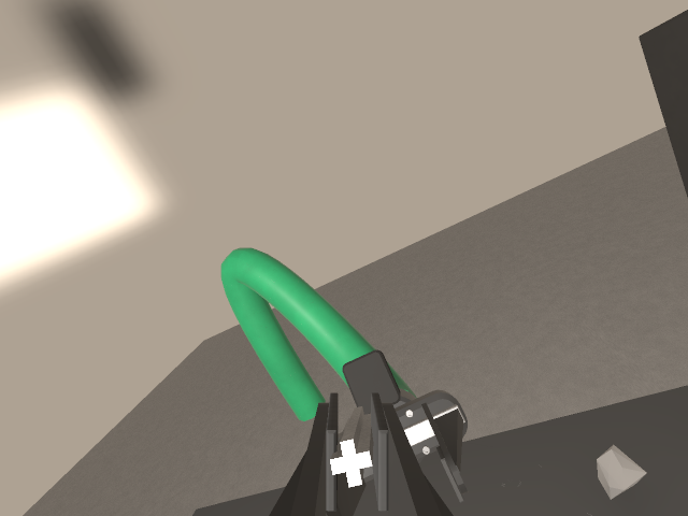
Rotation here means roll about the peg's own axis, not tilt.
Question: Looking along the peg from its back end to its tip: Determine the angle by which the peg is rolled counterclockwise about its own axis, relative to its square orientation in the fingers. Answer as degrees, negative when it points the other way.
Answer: 13
